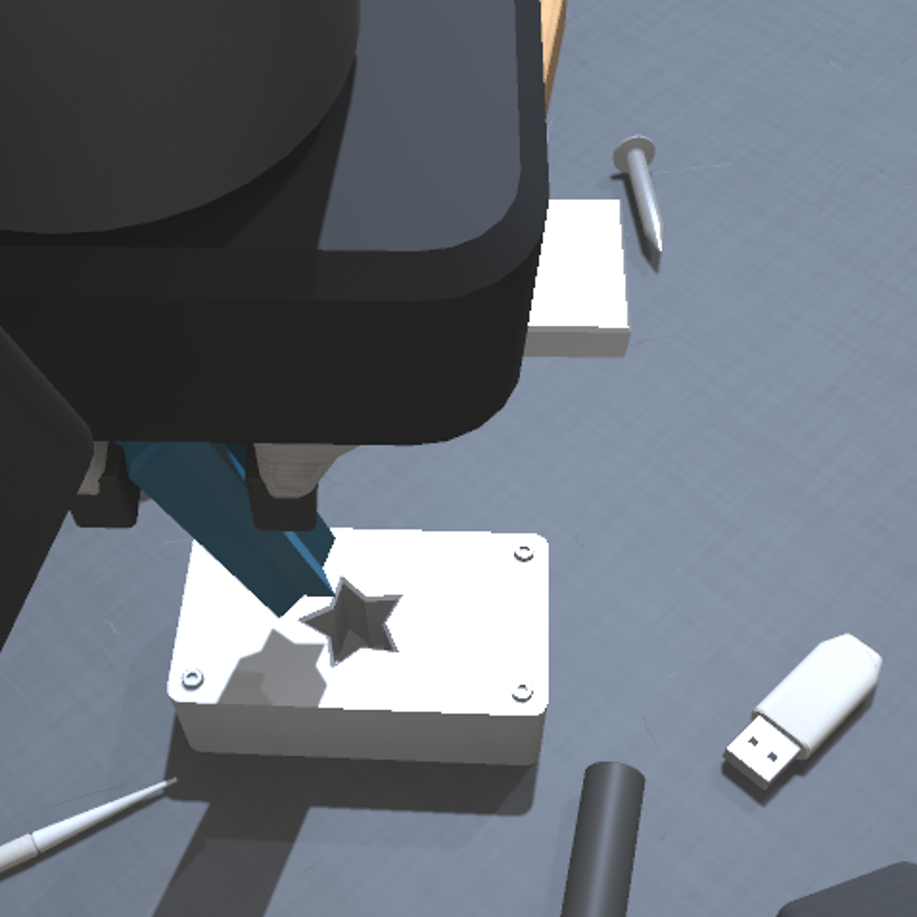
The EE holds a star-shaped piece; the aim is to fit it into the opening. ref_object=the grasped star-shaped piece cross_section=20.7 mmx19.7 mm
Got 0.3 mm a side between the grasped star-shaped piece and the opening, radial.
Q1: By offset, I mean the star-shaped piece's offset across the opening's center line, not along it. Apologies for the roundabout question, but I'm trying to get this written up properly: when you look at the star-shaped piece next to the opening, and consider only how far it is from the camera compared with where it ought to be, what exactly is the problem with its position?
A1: It's too far from the camera
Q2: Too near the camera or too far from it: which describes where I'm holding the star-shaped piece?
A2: Too far from it.
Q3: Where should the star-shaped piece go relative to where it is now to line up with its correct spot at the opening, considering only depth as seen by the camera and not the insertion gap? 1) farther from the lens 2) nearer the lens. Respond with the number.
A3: 2
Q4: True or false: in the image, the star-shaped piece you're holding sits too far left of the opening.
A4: True
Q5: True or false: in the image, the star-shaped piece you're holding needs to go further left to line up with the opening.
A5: False
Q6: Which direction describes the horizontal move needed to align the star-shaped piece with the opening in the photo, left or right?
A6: Right
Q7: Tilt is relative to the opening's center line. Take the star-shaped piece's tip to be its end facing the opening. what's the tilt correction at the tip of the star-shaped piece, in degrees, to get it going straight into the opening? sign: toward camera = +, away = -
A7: +16°
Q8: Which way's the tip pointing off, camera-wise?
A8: Away from the camera.
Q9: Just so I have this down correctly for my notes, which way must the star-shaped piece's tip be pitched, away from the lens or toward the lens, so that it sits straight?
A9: Toward
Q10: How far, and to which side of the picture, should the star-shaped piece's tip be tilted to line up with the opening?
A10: 10° to the left
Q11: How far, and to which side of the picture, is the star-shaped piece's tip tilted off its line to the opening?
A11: 10° to the right
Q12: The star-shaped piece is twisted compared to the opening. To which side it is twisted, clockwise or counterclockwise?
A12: Counterclockwise
